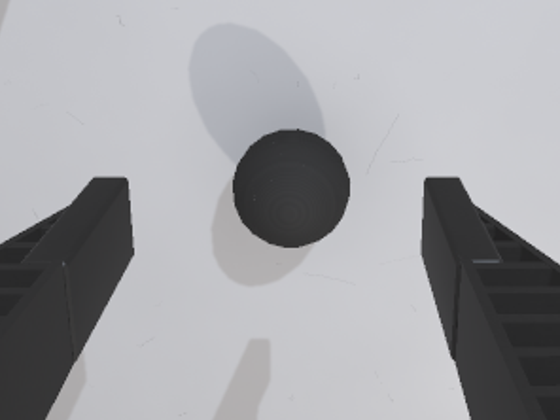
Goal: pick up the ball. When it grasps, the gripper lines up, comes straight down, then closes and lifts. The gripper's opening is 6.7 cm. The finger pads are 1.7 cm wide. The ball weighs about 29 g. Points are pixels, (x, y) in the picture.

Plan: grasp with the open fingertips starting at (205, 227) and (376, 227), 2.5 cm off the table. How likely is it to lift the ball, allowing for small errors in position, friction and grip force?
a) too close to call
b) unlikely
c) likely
c
